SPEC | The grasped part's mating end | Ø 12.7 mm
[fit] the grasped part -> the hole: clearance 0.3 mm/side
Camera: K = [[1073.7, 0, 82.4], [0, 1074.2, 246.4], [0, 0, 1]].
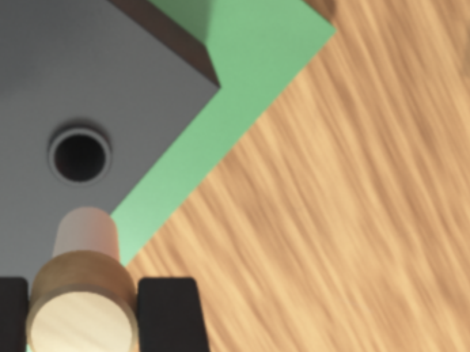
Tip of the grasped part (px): [87, 234]
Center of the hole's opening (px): [79, 158]
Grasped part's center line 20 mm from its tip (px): [84, 287]
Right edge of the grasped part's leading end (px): [117, 234]
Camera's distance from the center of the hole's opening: 27.4 cm
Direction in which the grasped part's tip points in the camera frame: [0.03, -0.46, 0.89]
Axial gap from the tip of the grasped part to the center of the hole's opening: 73.7 mm
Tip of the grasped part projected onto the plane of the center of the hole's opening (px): [86, 105]
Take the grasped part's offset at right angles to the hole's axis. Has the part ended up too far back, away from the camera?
No
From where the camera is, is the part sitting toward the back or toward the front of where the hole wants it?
front
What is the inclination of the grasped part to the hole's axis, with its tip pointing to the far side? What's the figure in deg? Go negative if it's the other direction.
-1.2
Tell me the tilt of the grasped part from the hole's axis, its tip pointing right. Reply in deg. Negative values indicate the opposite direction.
1.9
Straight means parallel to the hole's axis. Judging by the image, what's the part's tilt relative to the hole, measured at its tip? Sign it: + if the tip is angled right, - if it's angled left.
1.9°
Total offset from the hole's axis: 14.2 mm
